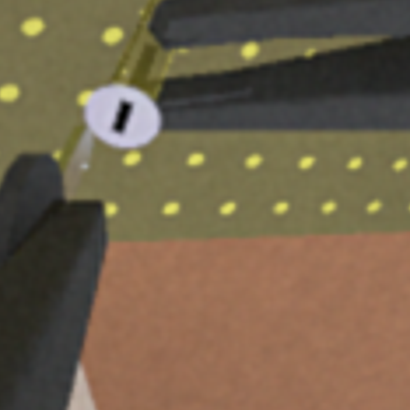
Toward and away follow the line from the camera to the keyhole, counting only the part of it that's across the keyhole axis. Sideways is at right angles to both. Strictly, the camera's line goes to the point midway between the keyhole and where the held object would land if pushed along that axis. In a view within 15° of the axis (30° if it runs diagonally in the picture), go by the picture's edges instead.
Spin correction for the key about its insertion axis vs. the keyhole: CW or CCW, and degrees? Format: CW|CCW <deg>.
CW 19
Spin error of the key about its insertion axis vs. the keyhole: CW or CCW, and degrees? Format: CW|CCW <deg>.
CCW 19
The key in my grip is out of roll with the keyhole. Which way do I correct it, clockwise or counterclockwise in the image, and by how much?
Clockwise, by 19°.
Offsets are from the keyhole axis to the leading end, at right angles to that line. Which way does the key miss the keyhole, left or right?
left
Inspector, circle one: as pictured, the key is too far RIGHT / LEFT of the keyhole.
Left
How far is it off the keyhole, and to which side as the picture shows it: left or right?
4.1 mm to the left
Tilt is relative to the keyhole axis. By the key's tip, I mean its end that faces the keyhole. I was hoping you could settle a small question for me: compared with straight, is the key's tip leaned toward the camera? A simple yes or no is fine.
No
